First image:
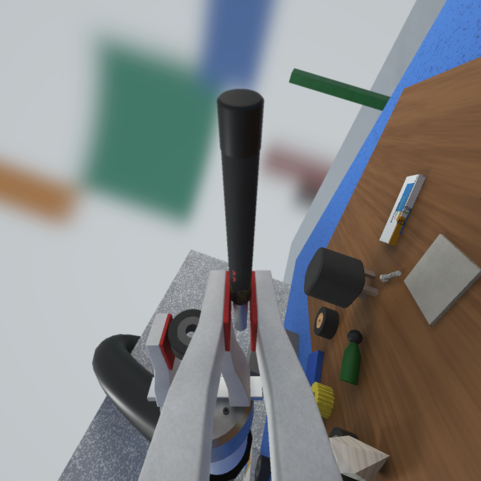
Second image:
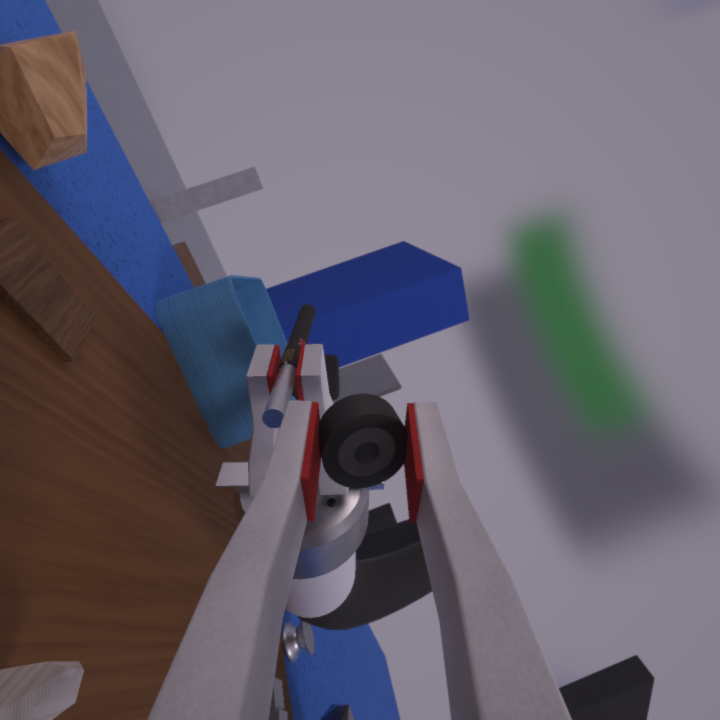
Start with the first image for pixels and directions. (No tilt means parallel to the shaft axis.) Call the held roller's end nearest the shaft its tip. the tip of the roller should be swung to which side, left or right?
left
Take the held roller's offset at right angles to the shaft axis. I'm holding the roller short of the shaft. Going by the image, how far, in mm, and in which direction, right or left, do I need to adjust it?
29 mm, right
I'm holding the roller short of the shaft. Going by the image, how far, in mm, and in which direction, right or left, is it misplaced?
29 mm, left
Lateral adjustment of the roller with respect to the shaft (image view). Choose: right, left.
Right
